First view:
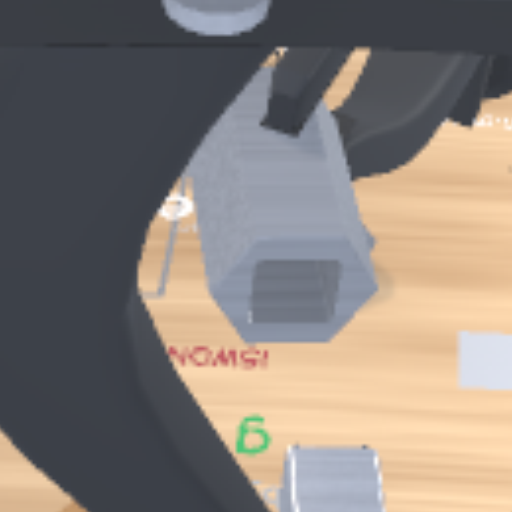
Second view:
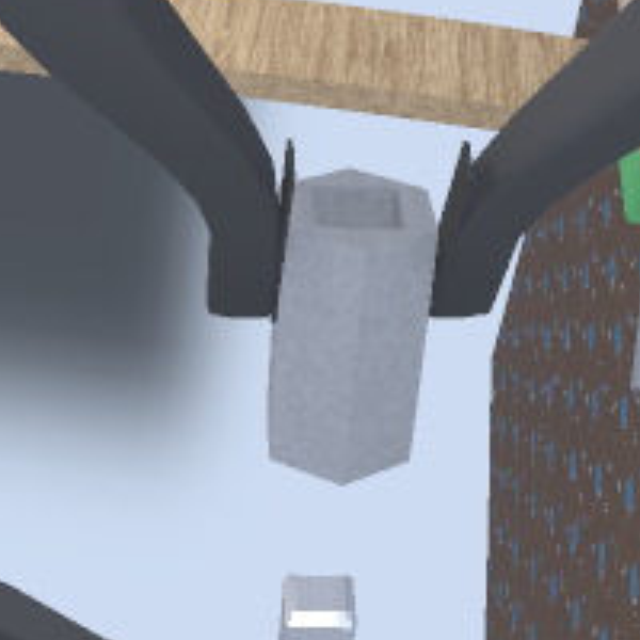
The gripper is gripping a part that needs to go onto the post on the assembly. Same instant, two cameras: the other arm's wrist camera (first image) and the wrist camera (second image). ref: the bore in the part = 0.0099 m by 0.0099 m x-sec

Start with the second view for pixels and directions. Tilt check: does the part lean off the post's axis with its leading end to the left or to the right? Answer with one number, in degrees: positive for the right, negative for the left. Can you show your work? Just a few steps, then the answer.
Leading end at [336, 437]
30 mm back along its center line: [356, 221]
If it were straight, that would be at [357, 231]
The difference has a component of 1.8 px to the left
At about 9.01 px/mm, that's 1.8 / 9.01 = 0.2 mm
Its back end leans asin(0.2 / 30) = 0° that way
So: 0

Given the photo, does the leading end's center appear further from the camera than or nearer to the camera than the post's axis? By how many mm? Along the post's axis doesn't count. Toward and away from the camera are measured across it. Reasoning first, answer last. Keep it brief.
The second view: leading end at [336, 437], post at [320, 593]
The first view: leading end at [294, 292], post at [326, 467]
Let g be the gap along the axis, d the offset away from the second view's camera, and s the offset to the right in the second view
s ≈ -0.2 mm
In the second view it looks 19.2 mm out along the axis: 0.68 g + 0.73 d = 19.2
In the first view it looks -1.7 mm across the axis (right is positive): -1.0 d - 0.05 s = -1.7
Solving: g = 26.4 mm, d = 1.7 mm
So: Further, 1.7 mm

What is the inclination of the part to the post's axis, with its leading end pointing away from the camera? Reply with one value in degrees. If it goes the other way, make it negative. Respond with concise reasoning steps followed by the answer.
If it were straight, the part would be seen about 49° from end-on
It's seen about 53° from end-on
Its back end leans 53 - 49 = 4° further from the camera, so its leading end points nearer to the camera
So: -4
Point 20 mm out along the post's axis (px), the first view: [313, 332]
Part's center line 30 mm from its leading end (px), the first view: [260, 129]
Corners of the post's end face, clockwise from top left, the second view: [291, 571], [348, 572], [351, 615], [292, 614]
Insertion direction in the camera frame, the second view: [0.01, 0.79, 0.61]
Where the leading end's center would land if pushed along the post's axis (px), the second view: [320, 584]
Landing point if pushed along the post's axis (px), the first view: [310, 467]
